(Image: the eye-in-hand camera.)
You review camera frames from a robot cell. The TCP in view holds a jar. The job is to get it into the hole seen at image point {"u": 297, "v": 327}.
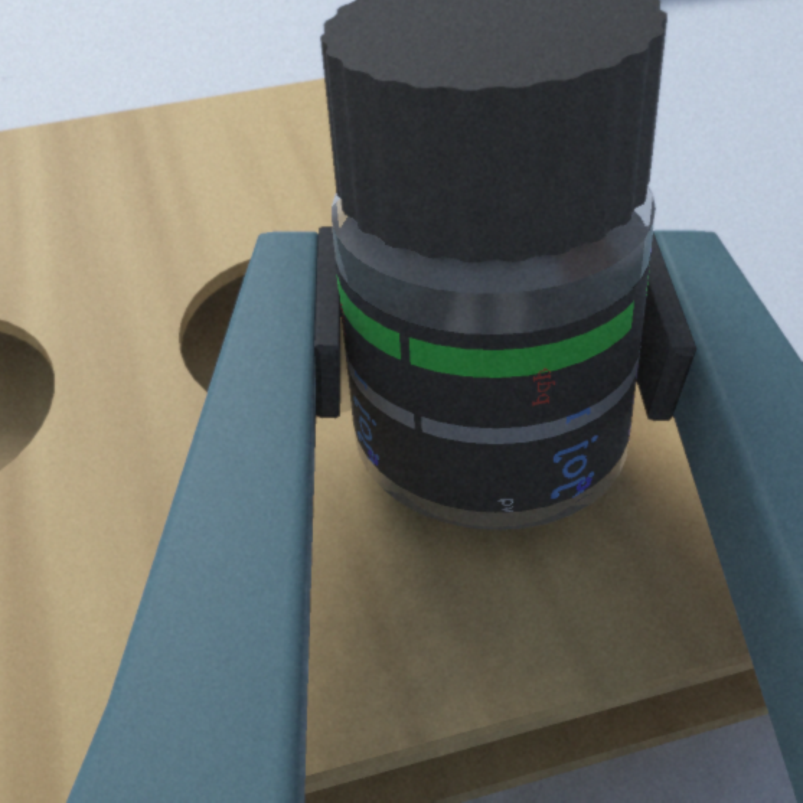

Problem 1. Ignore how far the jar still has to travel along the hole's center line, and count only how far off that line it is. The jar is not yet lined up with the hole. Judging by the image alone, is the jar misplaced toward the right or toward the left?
Toward the right

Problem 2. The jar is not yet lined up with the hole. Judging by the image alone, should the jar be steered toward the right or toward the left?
Toward the left

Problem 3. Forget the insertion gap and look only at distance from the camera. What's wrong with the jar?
Too close to the camera.

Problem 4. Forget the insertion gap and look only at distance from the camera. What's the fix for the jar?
Move it away from the camera.

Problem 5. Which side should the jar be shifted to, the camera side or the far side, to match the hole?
The far side, 14.8 mm.

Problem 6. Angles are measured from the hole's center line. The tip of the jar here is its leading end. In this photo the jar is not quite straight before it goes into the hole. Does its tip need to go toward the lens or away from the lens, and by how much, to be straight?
Away from the lens, 7°

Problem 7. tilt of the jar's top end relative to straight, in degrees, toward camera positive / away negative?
-7°

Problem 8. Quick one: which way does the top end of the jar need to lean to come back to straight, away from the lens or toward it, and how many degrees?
Toward the lens, 7°

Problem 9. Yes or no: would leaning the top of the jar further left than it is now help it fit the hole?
no
